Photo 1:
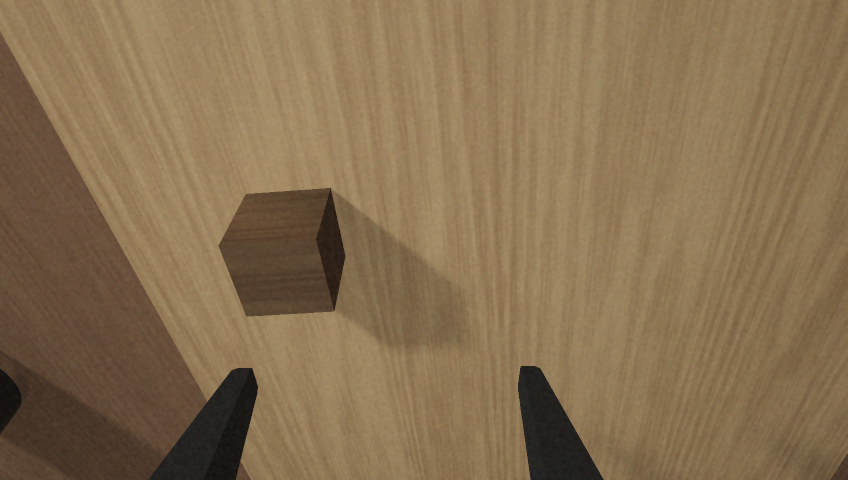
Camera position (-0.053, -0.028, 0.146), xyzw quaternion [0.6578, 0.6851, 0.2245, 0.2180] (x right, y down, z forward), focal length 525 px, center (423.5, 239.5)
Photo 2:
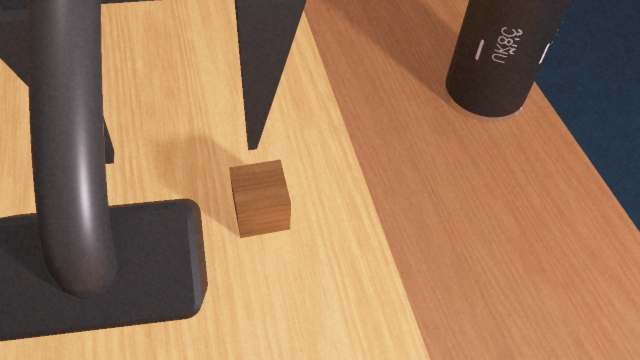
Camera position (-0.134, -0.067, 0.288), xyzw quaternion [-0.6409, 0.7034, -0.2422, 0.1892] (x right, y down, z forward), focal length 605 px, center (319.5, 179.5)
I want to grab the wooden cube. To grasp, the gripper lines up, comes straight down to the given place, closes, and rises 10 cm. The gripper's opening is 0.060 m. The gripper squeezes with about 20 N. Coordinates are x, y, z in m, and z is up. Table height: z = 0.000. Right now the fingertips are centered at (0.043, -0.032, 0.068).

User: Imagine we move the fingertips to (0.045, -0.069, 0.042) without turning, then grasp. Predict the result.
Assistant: The fingers miss it, and close on air.

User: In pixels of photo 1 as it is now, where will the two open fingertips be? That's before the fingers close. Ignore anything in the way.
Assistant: (144, 300) and (368, 298)

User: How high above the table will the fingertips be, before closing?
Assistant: 0.042 m

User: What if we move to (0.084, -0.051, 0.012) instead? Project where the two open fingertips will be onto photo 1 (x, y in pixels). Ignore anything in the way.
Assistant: (261, 323) and (428, 322)

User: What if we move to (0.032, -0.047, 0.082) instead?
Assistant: (151, 395) and (459, 393)
